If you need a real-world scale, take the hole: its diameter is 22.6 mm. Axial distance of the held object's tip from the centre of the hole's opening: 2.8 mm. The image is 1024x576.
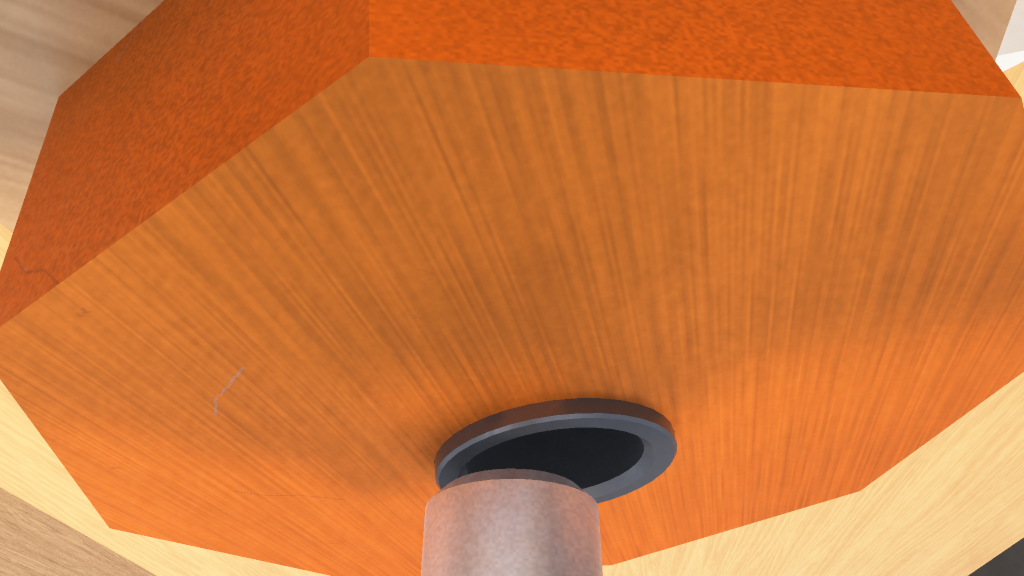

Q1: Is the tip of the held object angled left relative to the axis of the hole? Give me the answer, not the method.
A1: no
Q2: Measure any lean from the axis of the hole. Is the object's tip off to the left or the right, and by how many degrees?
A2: The right, 6.2°
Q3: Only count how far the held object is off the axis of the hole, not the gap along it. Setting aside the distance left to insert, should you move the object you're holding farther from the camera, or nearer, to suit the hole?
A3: Farther
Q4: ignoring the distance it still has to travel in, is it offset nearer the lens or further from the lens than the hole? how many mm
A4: nearer the lens, 1 mm
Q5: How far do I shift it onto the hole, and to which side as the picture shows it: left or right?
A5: 6 mm to the right
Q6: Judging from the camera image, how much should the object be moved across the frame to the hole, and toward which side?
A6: 6 mm toward the right
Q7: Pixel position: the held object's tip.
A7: (511, 495)
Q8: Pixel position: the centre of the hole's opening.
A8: (557, 471)
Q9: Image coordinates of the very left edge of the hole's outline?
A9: (468, 483)
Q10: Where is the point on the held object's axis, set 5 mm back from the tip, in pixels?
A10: (511, 536)
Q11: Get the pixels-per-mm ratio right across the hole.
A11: 7.9
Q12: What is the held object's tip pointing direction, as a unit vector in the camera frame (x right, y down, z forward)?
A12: [0.00, -0.82, 0.58]
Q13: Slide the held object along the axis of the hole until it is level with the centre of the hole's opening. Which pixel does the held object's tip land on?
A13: (509, 473)
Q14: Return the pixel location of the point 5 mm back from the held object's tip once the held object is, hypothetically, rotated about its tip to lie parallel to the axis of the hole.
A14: (516, 535)
